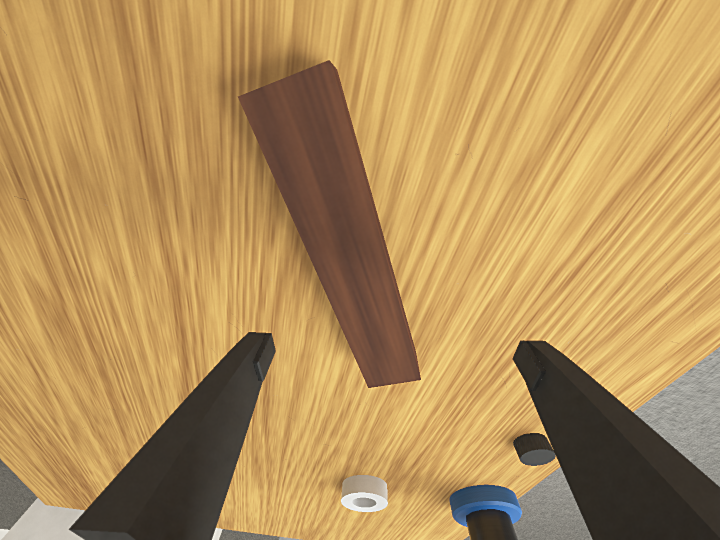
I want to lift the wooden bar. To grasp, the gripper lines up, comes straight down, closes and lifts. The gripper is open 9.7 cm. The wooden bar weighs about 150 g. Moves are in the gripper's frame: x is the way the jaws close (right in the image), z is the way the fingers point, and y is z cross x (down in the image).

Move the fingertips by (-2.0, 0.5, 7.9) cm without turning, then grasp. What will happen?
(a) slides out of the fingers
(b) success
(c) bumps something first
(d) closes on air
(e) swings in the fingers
b

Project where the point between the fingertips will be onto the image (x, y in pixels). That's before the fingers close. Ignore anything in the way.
(355, 260)

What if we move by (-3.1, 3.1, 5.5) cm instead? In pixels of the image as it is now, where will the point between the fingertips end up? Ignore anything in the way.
(336, 314)

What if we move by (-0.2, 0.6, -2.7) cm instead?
(392, 420)

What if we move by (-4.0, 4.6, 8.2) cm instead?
(330, 305)

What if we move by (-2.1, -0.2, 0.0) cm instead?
(341, 340)

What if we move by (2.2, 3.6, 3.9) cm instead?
(421, 340)

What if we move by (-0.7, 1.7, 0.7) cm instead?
(374, 359)

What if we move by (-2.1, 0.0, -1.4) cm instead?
(335, 373)
